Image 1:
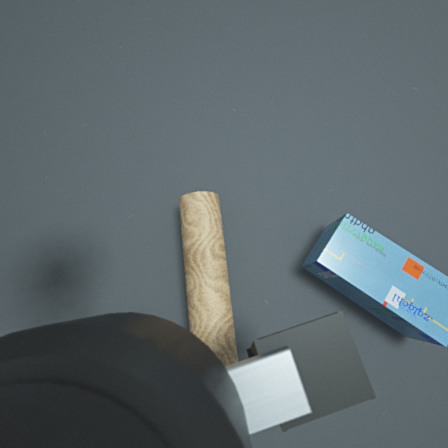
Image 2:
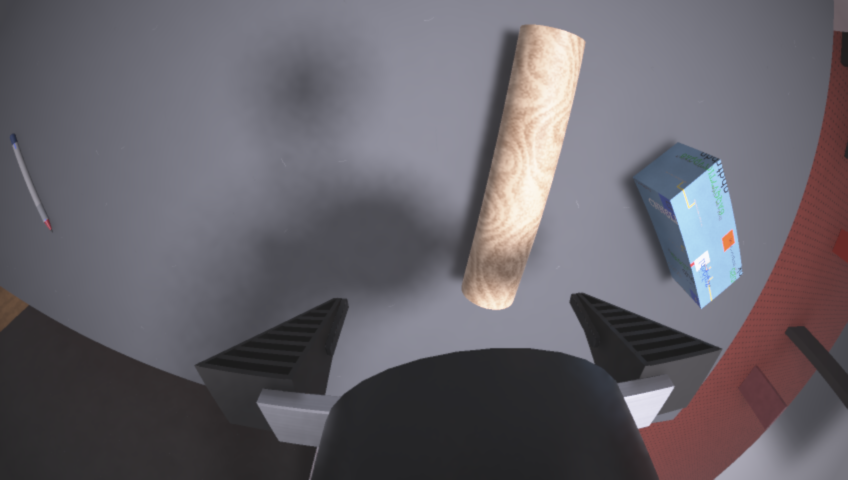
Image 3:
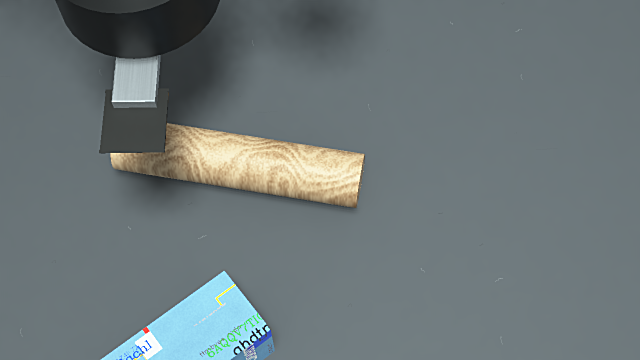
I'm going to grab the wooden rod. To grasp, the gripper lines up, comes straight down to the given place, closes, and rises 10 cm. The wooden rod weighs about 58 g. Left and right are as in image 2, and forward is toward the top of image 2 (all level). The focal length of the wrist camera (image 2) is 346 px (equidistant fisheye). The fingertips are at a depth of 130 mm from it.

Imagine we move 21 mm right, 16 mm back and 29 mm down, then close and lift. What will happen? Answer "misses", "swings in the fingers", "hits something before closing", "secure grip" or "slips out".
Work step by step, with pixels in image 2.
Open fingertips: (407, 295) and (581, 289)
Their height above the table: 35 mm
Way in: clear.
Between the pads: nothing. They close 5 mm short of it.
Answer: misses

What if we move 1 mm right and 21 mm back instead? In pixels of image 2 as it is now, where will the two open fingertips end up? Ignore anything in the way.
(357, 341) and (561, 336)
